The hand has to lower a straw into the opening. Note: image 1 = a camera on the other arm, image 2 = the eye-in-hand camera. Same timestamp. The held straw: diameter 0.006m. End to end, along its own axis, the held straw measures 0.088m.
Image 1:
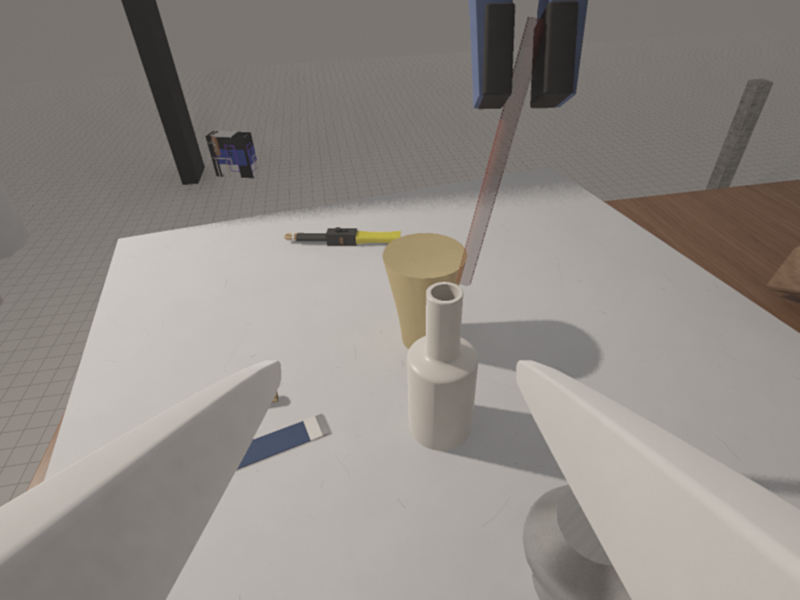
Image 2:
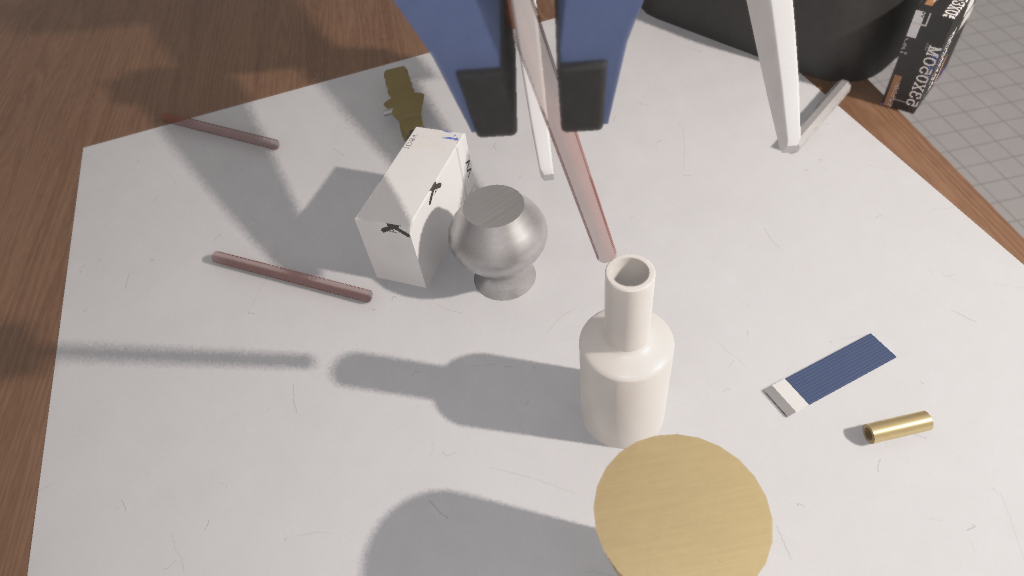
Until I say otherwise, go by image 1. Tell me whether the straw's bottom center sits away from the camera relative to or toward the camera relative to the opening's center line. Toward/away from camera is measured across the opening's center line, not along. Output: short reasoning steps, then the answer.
Image 1: bottom at (463, 282), opening at (444, 292)
Image 2: bottom at (606, 254), opening at (630, 271)
Let g be the gap along the axis, d the offset away from image 1's camera, and s the offset to the right in image 1
s ≈ 7.0 mm
In image 1 it looks 4.2 mm out along the axis: 0.8 g + 0.6 d - 0.01 s = 4.2
In image 2 it looks 4.7 mm out along the axis: 0.66 g - 0.75 d - 0.04 s = 4.7
Solving: g = 6.2 mm, d = -1.2 mm
Answer: Toward
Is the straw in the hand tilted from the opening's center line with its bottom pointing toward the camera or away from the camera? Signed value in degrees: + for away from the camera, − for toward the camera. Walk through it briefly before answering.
If it were straight, the straw would be seen about 54° from end-on
It's seen about 65° from end-on
Its upper end leans 65 - 54 = 11° away from the camera, so its bottom points toward the camera
Answer: -11
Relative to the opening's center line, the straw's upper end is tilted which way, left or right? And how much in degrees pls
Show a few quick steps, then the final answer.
Bottom at (463, 282)
50 mm back along its center line: (500, 150)
If it were straight, that would be at (471, 154)
The difference has a component of 30.0 px right
At about 3.11 px/mm, that's 30.0 / 3.11 = 9.6 mm
Its upper end leans asin(9.6 / 50) = 11° that way, so its bottom points left
Answer: Right, 11°
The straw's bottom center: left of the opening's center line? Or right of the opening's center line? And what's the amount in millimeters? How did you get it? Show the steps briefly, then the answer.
Bottom at (463, 282), opening at (444, 292)
Gap along the axis ≈ 6.3 mm
Pushed straight in, it lands at (462, 295)
Its miss has a component of 17.9 px right
Scale that way ≈ 2.56 px/mm
Offset = 17.9 / 2.56 = 7.0 mm
Answer: Right, 7.0 mm
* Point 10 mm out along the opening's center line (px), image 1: (445, 271)
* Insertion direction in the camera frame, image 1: [0.03, 0.79, 0.61]
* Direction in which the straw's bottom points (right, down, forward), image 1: [-0.18, 0.86, 0.48]
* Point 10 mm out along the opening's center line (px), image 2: (631, 248)
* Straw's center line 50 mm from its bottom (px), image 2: (565, 138)
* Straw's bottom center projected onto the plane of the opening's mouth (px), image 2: (606, 268)
